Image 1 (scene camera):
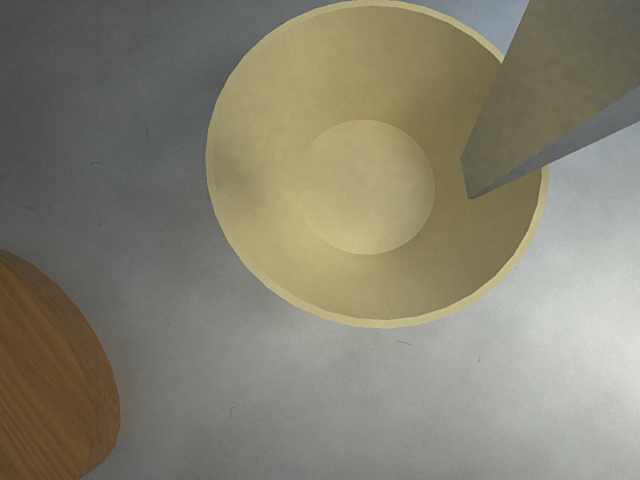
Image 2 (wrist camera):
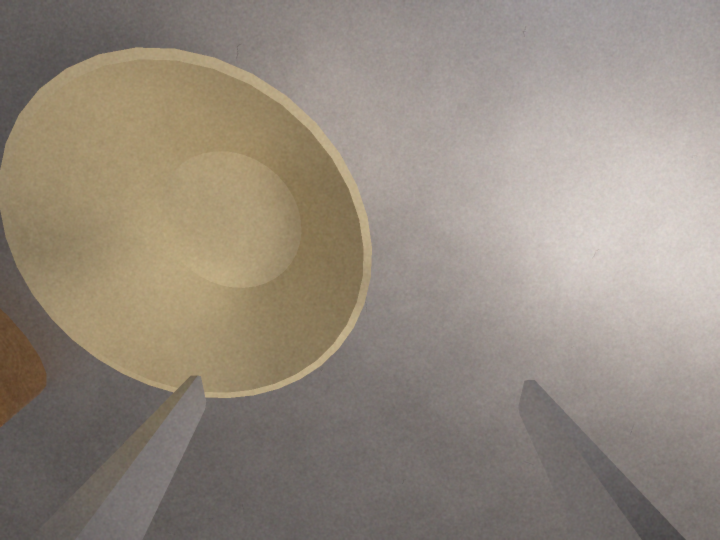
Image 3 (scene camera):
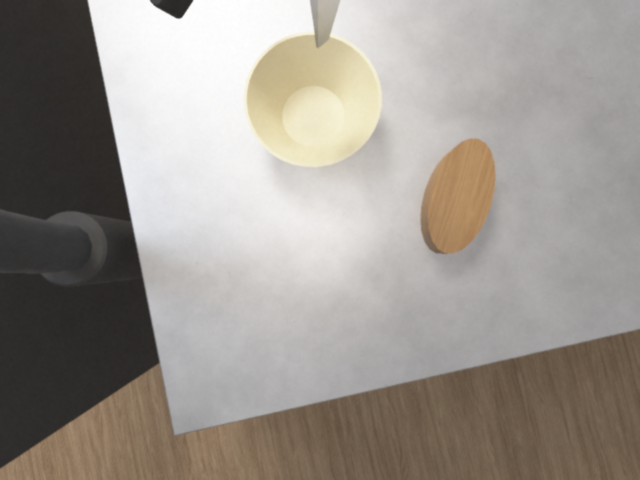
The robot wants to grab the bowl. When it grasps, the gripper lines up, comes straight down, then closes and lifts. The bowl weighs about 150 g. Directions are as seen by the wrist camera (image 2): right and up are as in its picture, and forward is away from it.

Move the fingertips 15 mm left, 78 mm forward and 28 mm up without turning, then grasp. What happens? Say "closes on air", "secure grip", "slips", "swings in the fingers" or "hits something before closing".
swings in the fingers
